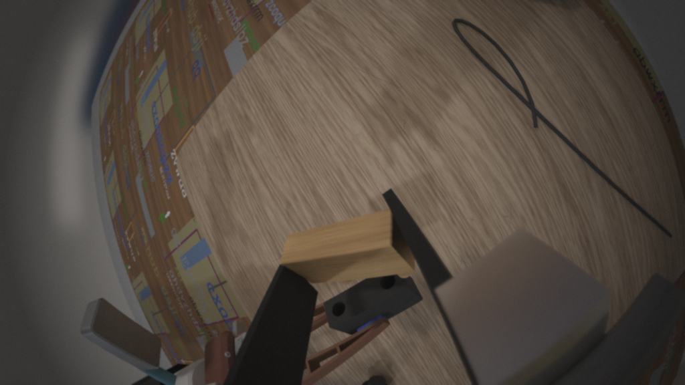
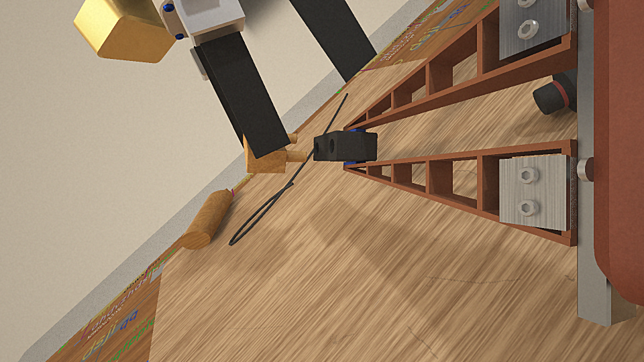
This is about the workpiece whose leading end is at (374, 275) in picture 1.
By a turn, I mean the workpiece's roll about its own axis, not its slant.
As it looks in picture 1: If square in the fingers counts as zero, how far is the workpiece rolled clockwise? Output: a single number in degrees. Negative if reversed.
+26
